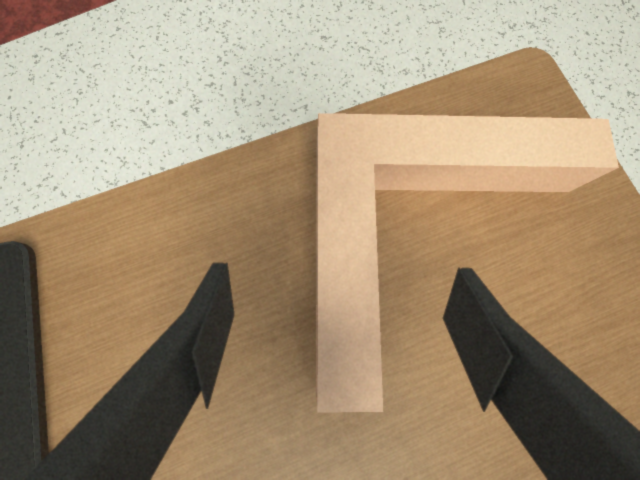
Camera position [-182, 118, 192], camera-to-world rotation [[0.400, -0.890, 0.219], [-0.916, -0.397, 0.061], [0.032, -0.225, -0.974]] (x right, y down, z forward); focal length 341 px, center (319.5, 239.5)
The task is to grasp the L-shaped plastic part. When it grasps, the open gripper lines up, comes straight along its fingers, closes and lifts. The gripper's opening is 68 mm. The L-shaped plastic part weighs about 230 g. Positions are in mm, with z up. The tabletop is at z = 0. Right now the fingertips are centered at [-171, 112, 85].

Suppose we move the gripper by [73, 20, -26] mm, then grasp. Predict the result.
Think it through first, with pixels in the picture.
Open fingertips: [279, 119] and [435, 124]
Their height above the table: 59 mm
Way in: clear.
Between the pads: nothing. They close 24 mm short of it.
Answer: The fingers miss it, and close on air.
